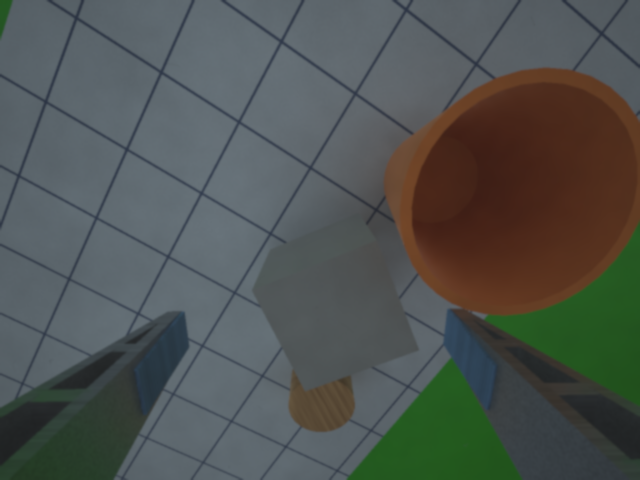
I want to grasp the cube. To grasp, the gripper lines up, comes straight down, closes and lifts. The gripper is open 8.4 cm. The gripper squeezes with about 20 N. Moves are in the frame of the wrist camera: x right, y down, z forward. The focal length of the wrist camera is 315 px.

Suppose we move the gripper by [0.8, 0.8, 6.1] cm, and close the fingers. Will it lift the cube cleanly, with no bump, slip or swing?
Yes

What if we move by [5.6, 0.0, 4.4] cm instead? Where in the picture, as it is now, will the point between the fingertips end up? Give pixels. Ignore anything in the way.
[438, 301]

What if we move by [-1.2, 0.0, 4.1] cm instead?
[292, 303]

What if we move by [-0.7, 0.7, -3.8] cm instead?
[279, 412]

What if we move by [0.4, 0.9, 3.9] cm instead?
[327, 324]
